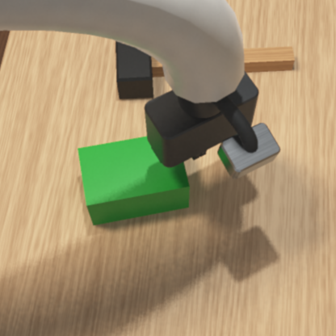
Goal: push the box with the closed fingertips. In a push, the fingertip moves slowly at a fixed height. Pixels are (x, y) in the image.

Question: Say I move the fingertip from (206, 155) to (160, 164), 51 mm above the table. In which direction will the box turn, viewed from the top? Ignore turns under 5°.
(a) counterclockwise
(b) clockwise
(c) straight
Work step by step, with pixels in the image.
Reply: In the image, it goes mostly left.
The center of mass is at (134, 178). Projected to the push's height, it's at (133, 170).
The push's line passes through the center of mass.
Pushing left, through the center of mass, slides it with almost no turn.
Answer: c
